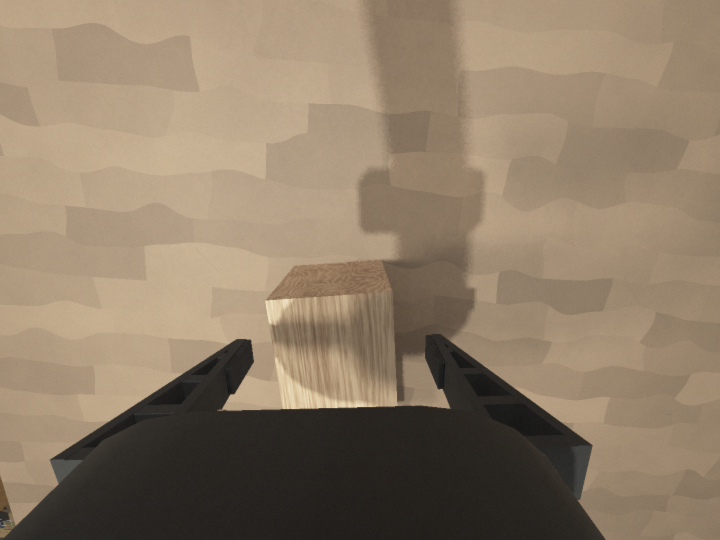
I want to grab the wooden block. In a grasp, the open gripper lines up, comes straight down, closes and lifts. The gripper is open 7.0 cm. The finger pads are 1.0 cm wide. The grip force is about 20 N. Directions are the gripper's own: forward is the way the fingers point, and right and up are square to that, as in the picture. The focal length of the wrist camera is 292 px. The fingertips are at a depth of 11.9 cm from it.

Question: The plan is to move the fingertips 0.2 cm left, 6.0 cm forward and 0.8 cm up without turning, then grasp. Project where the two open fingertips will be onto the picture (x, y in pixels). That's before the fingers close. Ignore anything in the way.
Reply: [282, 285] and [399, 282]

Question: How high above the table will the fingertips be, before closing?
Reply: 2.0 cm

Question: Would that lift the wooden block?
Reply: Yes
